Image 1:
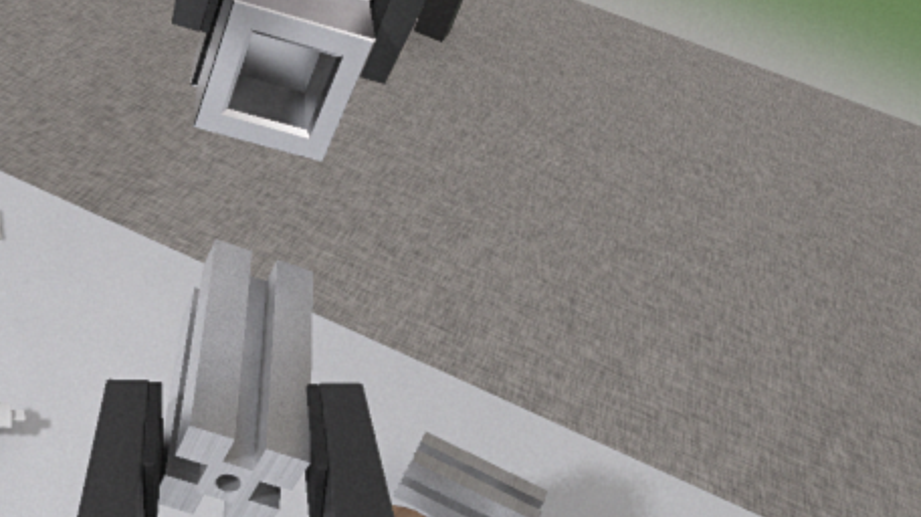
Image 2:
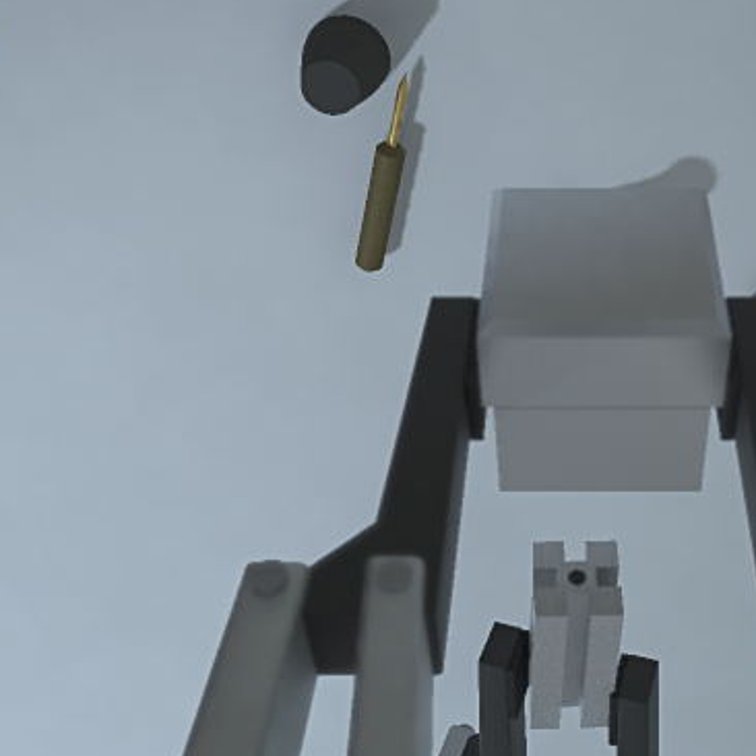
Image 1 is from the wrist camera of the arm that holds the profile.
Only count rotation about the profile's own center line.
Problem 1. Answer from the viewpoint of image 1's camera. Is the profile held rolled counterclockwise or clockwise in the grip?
Clockwise

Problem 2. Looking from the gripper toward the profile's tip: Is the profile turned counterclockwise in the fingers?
No

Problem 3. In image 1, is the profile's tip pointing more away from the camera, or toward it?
Away

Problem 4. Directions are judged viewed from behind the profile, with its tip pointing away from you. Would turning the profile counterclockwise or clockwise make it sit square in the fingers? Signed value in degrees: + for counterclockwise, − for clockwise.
18.8

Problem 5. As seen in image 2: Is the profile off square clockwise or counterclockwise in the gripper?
Counterclockwise
